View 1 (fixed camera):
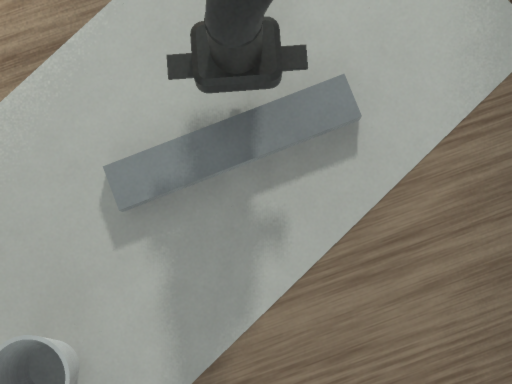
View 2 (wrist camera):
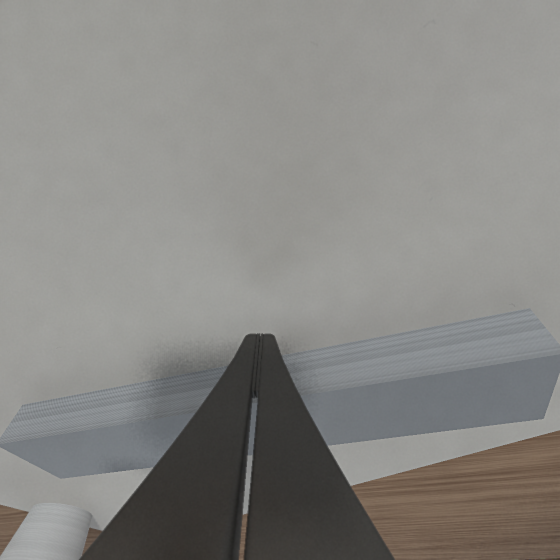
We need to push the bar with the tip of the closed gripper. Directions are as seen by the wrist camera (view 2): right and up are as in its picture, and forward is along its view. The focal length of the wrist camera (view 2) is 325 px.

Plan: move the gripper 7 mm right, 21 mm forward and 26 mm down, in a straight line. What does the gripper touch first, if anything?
The bar

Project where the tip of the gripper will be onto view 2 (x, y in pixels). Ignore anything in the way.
(280, 393)

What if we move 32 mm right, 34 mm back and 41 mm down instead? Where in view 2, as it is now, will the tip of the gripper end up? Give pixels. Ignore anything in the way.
(388, 537)

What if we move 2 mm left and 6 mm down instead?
(254, 353)
